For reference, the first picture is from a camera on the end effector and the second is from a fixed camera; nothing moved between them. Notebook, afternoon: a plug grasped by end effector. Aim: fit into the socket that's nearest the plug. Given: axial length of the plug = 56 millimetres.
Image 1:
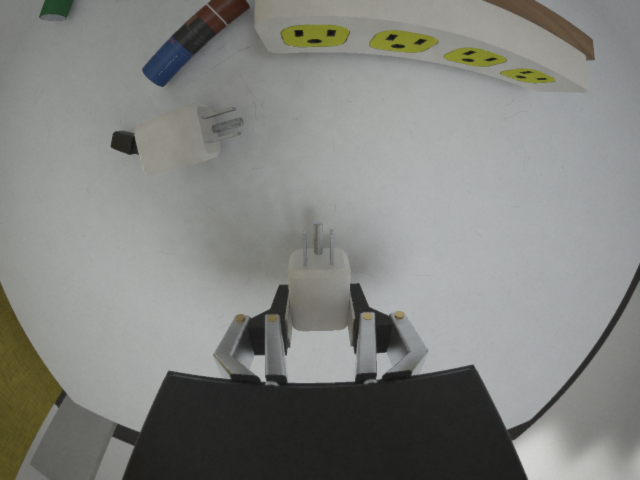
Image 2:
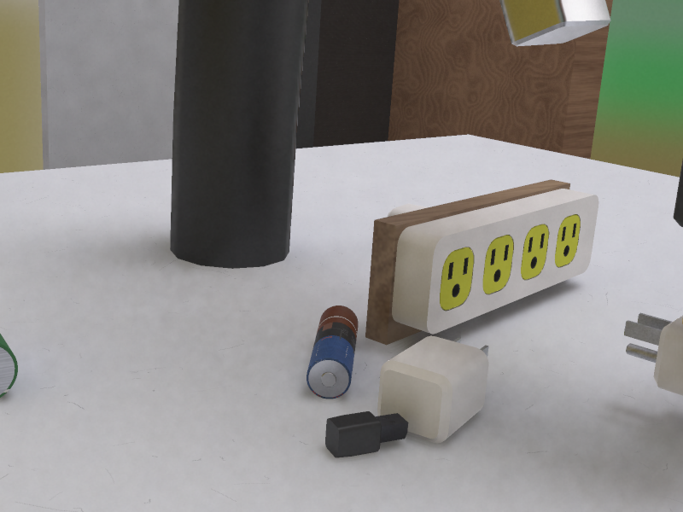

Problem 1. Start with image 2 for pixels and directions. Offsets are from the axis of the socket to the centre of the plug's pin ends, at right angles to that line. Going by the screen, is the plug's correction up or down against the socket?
The correction is up on the screen.
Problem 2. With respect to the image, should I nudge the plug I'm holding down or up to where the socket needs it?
up
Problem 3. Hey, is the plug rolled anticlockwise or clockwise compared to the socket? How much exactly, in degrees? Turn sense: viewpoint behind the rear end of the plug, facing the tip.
Anticlockwise, 1 degree
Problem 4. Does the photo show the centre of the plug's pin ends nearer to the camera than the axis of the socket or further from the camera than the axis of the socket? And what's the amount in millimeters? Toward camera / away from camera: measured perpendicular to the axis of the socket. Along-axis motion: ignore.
Further, 1 mm
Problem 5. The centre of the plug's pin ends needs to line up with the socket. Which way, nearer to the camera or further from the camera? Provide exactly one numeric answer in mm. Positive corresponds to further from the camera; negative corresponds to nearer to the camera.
-1
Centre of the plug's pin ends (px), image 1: (318, 227)
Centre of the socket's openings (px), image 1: (314, 37)
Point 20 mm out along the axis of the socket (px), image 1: (315, 80)
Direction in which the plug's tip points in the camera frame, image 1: [-0.01, -0.91, -0.41]
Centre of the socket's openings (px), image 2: (457, 278)
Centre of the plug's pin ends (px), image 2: (629, 335)
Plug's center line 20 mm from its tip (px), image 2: (677, 349)
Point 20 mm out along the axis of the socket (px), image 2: (493, 289)
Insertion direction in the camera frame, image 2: [-0.76, -0.23, 0.61]
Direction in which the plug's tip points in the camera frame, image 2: [-0.76, -0.23, 0.61]
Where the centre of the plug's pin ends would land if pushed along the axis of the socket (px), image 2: (456, 283)
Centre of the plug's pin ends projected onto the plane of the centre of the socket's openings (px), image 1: (314, 38)
